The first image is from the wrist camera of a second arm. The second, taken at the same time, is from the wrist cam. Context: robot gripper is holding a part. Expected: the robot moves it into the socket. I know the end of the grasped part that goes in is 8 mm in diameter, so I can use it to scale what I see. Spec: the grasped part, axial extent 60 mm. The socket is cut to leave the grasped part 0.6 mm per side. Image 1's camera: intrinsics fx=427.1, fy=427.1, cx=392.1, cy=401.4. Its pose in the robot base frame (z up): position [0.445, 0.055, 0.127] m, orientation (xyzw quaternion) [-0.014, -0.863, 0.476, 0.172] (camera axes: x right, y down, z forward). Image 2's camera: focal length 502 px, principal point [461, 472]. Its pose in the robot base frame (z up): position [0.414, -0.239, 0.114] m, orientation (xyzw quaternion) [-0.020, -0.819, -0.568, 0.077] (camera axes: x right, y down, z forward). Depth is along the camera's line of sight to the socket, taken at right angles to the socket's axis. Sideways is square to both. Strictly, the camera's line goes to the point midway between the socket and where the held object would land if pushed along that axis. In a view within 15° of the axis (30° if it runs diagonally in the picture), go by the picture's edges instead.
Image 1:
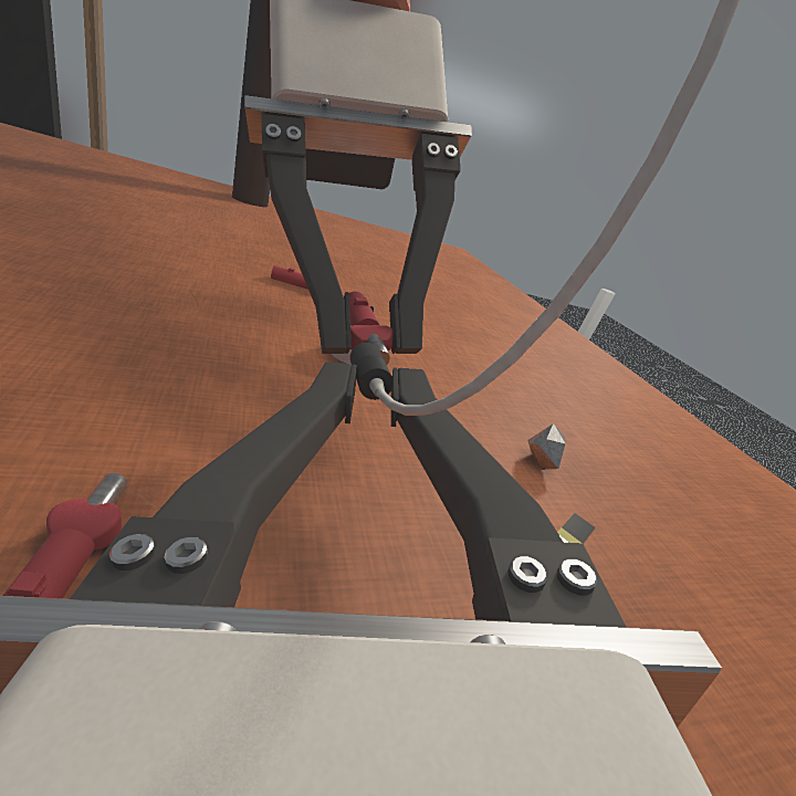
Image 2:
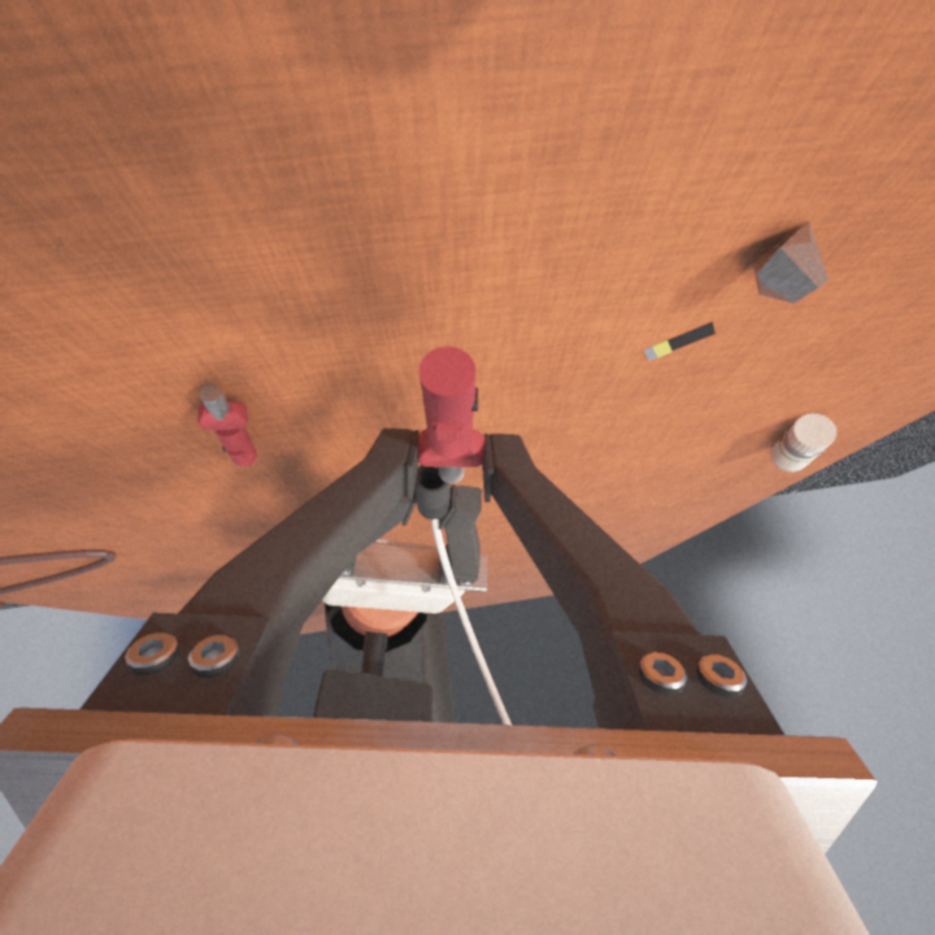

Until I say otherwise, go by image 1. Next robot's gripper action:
Tilt the part's tail end 5° away from the camera, pivoting on its tip. Shift the part 4.9 mm left and 4.1 mm towards the camera. Then guide it straight in.
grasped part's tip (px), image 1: [380, 359]
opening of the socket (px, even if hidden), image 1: [365, 356]
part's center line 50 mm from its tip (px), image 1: [358, 310]
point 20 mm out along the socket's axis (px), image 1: [357, 338]
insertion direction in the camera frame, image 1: [0.21, 0.48, -0.85]
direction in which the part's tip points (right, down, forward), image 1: [0.24, 0.55, -0.80]
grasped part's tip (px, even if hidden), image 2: [451, 472]
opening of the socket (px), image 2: [432, 476]
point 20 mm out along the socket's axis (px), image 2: [431, 447]
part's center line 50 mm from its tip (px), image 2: [448, 394]
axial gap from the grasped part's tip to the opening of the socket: 1.0 mm
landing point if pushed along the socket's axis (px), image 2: [451, 473]
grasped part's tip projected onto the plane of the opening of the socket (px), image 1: [380, 360]
